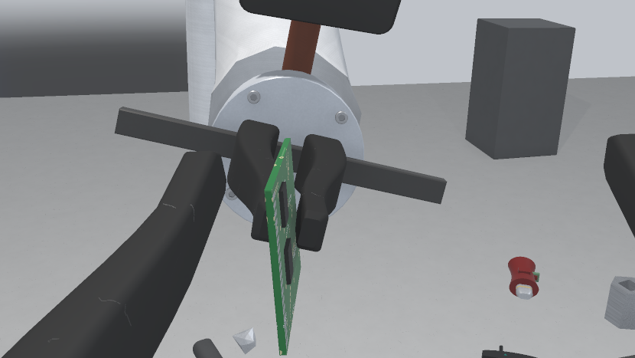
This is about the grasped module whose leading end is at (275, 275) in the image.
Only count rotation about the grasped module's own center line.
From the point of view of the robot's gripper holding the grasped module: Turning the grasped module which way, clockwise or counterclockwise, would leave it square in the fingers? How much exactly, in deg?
Counterclockwise, 18 deg

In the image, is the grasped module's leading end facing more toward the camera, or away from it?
Toward

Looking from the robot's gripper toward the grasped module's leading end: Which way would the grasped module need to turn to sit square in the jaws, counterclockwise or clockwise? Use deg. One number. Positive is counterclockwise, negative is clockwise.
+18

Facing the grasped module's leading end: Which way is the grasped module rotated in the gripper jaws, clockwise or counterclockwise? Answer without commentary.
Counterclockwise
